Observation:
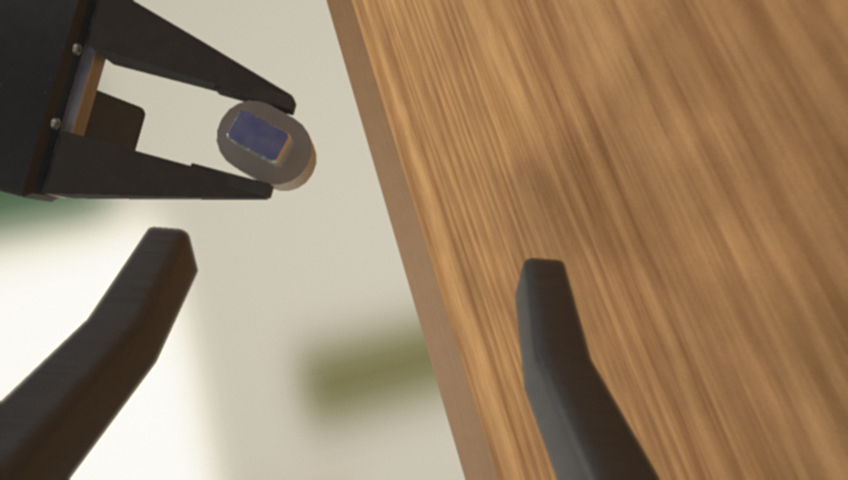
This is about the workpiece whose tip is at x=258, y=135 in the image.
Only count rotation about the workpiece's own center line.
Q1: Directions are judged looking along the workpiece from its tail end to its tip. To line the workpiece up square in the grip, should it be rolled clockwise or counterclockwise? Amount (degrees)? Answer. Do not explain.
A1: 13° clockwise
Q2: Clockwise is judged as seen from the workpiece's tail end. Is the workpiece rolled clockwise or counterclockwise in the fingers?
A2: counterclockwise
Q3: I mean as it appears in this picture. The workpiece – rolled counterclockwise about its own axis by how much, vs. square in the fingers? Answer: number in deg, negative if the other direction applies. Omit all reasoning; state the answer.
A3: -13
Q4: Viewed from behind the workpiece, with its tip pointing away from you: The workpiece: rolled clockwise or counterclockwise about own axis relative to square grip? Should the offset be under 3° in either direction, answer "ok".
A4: counterclockwise
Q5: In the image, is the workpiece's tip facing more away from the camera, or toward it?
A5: toward
